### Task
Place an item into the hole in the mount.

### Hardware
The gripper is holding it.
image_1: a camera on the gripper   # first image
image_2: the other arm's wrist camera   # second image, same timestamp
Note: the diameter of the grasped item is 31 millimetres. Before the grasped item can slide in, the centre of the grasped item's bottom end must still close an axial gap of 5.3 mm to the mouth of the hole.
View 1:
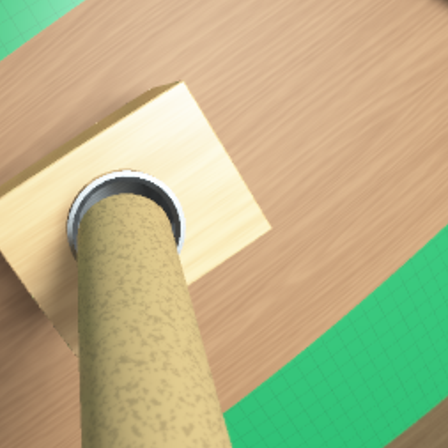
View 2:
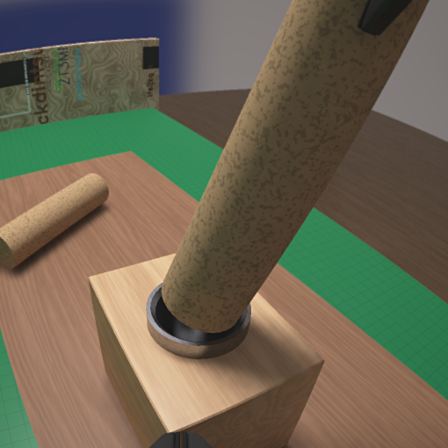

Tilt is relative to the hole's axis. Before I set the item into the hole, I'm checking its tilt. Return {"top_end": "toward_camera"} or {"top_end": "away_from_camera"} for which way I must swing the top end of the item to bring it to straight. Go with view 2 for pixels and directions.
{"top_end": "away_from_camera"}
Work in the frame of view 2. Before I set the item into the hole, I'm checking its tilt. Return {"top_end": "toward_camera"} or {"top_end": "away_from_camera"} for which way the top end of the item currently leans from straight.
{"top_end": "toward_camera"}
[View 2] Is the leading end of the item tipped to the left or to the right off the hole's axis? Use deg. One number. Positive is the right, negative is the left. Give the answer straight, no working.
-19
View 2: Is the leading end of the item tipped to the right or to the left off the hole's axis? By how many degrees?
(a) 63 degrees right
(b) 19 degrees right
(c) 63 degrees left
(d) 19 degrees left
d
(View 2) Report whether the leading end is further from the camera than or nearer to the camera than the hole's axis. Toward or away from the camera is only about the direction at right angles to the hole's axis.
nearer
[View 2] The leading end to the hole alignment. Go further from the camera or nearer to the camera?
further
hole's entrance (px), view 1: (127, 230)
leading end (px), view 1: (124, 236)
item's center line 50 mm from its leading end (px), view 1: (138, 332)
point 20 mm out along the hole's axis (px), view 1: (135, 242)
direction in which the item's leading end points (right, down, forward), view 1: [-0.14, -0.42, 0.90]
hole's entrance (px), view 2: (198, 306)
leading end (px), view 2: (201, 298)
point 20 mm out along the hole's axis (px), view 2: (201, 264)
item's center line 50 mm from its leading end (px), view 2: (263, 188)
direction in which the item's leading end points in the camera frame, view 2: [-0.34, 0.75, 0.57]
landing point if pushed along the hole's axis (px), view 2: (200, 309)
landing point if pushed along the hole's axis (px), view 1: (122, 233)
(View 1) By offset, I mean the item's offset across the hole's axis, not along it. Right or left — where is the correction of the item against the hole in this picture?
Right
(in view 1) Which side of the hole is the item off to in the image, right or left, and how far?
Left, 1.5 mm
